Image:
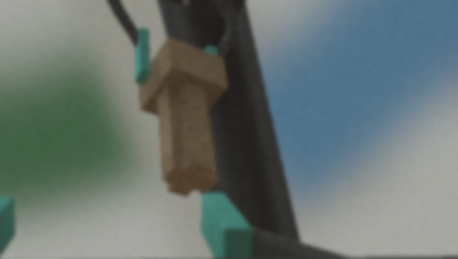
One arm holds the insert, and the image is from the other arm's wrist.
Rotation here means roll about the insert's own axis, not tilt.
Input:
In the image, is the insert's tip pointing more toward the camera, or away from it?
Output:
Toward
